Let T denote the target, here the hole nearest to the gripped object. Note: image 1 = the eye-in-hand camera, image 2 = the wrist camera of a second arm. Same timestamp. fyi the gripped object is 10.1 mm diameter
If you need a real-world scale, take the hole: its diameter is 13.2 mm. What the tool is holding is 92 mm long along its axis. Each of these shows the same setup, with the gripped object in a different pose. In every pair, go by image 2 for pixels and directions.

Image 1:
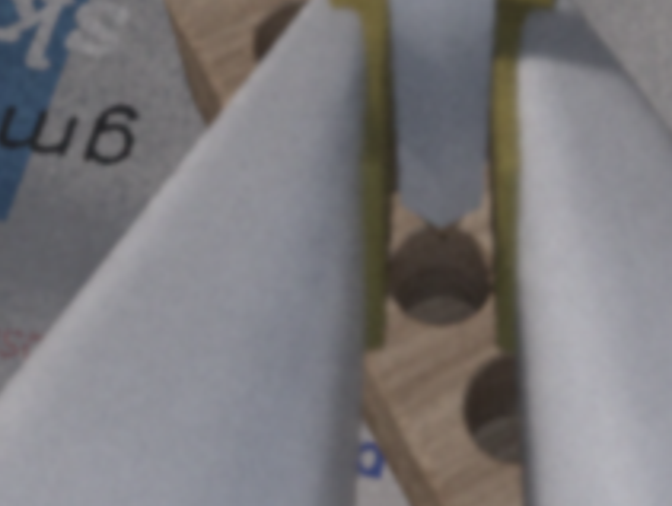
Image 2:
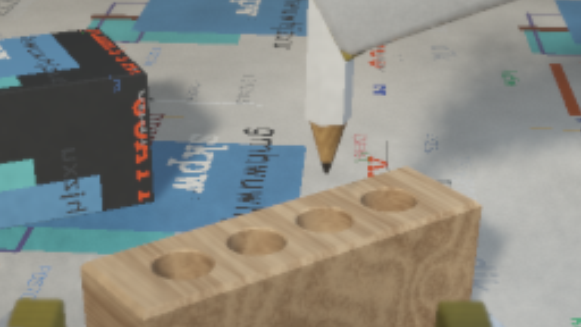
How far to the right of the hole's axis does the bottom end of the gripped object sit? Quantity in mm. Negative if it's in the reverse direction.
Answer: 0.0
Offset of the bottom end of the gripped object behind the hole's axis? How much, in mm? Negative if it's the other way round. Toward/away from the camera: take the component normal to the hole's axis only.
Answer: 0.0
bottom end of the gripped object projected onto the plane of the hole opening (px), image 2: [324, 219]
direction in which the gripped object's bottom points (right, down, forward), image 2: [0.00, 0.84, 0.54]

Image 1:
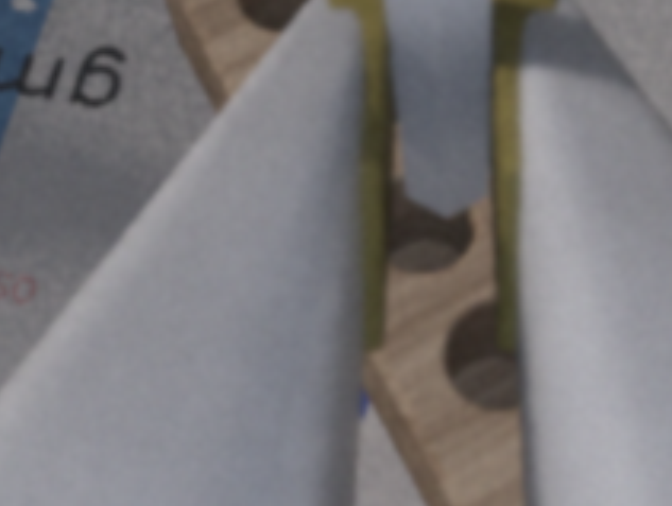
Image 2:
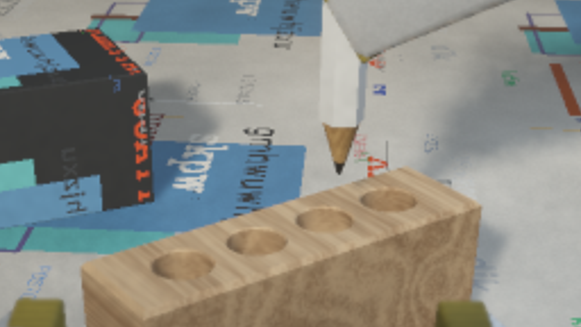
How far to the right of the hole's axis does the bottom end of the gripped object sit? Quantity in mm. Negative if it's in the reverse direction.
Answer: 2.8
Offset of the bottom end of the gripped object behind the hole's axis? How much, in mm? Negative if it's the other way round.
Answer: 3.7
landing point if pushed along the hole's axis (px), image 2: [337, 212]
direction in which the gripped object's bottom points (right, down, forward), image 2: [0.00, 0.83, 0.56]

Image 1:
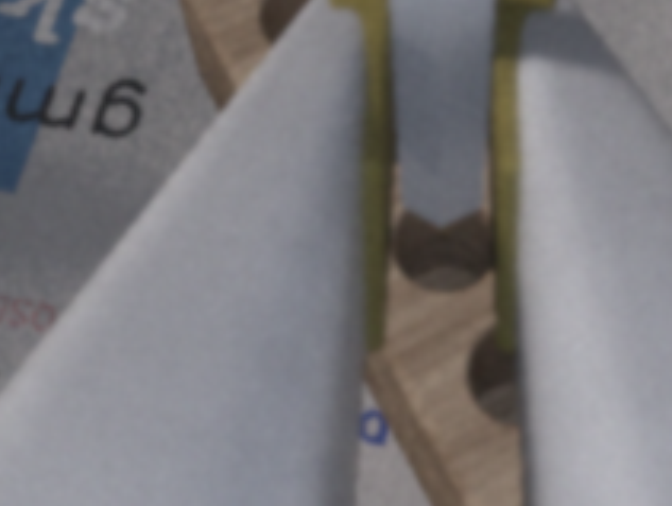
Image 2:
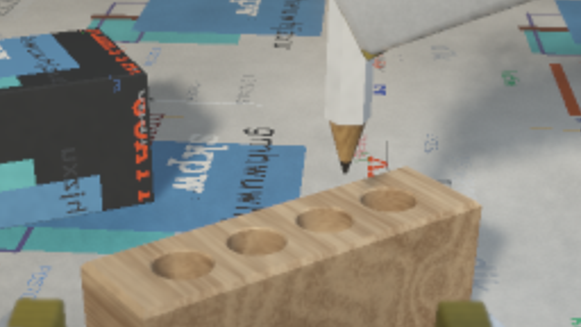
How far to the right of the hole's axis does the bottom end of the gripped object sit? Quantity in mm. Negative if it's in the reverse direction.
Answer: 4.2
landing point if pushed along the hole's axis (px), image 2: [342, 219]
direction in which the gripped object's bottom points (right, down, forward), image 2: [0.00, 0.84, 0.54]

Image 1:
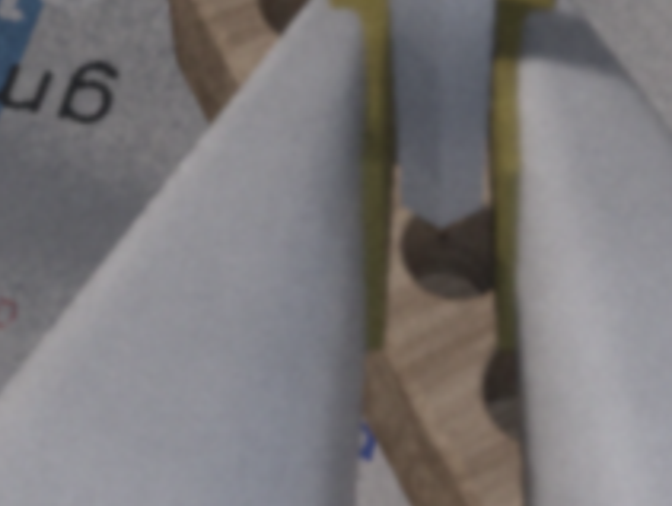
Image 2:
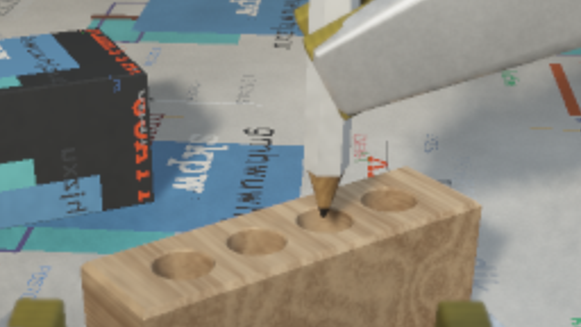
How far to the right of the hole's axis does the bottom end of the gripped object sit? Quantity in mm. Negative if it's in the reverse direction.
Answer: -0.3
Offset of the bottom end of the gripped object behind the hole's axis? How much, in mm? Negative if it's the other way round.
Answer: -2.1
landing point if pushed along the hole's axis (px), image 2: [323, 223]
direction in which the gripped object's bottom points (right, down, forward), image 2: [-0.01, 0.79, 0.61]
